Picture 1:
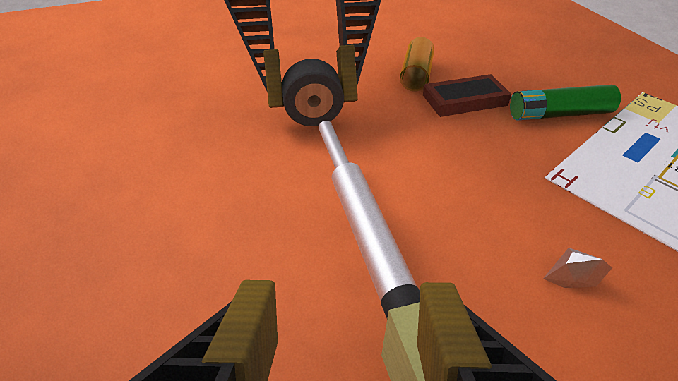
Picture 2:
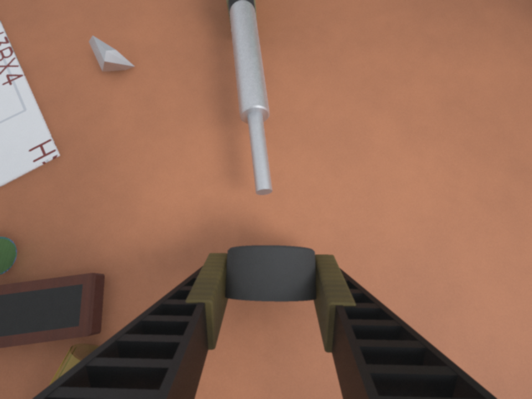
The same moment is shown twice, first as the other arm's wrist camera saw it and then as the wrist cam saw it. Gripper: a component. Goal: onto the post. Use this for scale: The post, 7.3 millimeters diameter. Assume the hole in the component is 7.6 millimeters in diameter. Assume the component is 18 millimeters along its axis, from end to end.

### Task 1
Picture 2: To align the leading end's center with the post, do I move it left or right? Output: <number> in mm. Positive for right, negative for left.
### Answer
0.0

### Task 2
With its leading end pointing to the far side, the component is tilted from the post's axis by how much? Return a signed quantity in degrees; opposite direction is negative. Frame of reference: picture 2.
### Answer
-3

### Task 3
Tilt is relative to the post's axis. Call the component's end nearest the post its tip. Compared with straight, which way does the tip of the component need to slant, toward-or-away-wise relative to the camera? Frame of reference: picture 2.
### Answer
Away from the camera

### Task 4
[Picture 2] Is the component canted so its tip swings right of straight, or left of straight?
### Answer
Right

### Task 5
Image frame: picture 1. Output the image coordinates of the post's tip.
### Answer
[325, 126]

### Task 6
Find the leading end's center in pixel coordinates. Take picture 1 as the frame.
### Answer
[314, 101]

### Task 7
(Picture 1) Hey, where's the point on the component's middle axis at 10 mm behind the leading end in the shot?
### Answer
[312, 92]

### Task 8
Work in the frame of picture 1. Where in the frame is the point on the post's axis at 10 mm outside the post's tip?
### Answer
[320, 116]

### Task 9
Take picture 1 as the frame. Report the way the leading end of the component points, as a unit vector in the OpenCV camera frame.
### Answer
[0.14, 0.65, -0.75]

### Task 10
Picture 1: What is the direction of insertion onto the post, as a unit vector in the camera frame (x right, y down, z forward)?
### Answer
[0.27, 0.67, -0.69]

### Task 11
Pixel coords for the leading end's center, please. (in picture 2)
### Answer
[271, 249]

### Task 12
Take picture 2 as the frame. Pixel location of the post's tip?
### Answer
[264, 192]

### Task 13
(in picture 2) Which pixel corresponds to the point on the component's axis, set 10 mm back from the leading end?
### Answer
[270, 275]

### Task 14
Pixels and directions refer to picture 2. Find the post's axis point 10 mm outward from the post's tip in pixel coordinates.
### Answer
[266, 213]

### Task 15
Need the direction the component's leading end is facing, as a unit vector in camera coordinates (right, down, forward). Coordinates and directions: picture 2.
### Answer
[0.02, -0.96, 0.27]

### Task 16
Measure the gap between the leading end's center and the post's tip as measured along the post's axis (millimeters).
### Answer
25.3

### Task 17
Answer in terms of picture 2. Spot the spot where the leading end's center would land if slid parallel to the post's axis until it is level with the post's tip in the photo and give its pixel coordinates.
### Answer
[264, 192]

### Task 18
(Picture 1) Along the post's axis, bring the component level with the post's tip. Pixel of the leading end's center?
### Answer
[325, 126]

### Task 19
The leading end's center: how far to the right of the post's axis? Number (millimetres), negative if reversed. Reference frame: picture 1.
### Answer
0.0

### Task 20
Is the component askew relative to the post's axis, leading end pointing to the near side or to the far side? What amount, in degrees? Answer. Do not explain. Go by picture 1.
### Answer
5 deg to the near side

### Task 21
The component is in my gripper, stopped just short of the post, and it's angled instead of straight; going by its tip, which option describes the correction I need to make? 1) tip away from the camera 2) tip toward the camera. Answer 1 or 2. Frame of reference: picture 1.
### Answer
1
